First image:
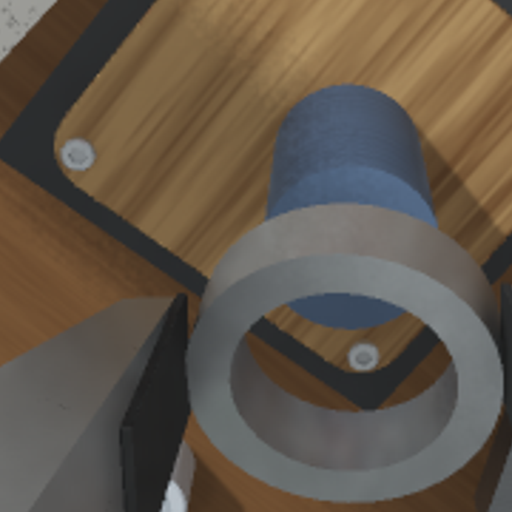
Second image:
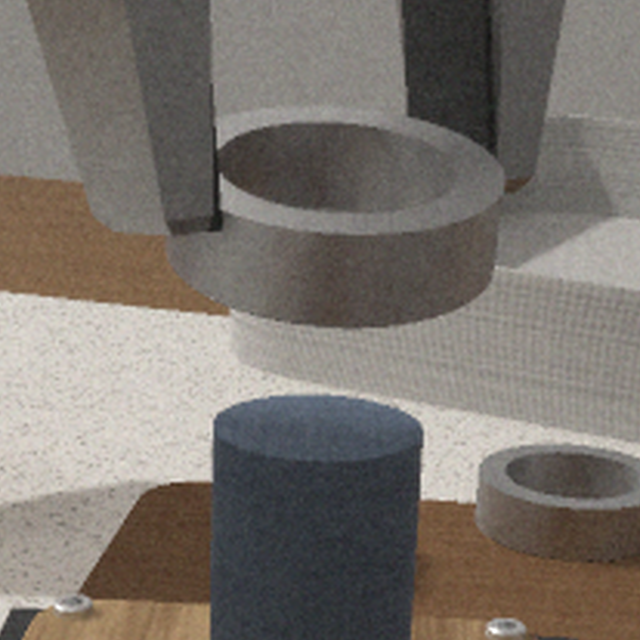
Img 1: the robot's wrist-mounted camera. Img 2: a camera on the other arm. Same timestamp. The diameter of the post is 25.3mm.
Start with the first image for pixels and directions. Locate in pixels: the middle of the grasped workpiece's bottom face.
(351, 329)
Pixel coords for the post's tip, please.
(351, 249)
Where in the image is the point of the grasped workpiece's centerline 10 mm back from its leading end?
(344, 381)
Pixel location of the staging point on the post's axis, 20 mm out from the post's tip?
(354, 314)
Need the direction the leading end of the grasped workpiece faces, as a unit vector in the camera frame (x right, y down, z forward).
[0.02, -0.50, 0.87]
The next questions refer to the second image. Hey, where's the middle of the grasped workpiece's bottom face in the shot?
(330, 255)
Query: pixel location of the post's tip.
(318, 426)
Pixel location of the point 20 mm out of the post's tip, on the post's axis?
(324, 261)
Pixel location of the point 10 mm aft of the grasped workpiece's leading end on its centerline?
(336, 173)
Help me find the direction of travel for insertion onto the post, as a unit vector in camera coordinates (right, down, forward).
[-0.03, 0.93, 0.38]
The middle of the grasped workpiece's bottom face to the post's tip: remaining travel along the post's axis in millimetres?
21.1 mm
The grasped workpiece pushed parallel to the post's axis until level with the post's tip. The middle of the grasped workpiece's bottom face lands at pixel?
(323, 430)
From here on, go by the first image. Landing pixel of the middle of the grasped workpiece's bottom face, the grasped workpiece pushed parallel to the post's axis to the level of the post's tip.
(348, 259)
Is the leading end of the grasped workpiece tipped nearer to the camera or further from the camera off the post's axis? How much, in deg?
nearer, 10°
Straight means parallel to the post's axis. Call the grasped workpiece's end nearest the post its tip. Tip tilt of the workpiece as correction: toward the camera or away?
As correction, the tip should be tilted 10° away from the camera.
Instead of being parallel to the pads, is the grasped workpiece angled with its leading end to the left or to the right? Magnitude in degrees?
right, 6°
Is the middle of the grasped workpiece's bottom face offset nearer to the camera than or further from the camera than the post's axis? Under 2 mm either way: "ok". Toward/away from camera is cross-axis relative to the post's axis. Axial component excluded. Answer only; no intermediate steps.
ok
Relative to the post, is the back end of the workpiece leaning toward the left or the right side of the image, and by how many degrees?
Toward the left side, 6 degrees
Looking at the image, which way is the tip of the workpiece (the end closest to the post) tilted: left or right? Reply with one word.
right
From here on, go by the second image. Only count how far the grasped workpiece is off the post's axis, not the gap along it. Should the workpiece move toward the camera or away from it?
away
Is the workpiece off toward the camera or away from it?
toward
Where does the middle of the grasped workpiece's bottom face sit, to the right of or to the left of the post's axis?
right
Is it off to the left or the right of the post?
right
